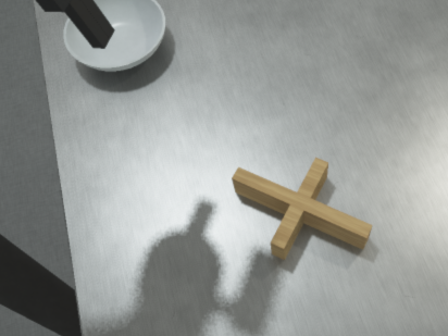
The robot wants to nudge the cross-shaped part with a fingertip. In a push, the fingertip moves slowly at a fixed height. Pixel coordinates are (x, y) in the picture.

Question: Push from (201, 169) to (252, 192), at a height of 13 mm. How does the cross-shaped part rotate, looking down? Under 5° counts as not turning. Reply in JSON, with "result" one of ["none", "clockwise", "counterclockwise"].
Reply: {"result": "none"}
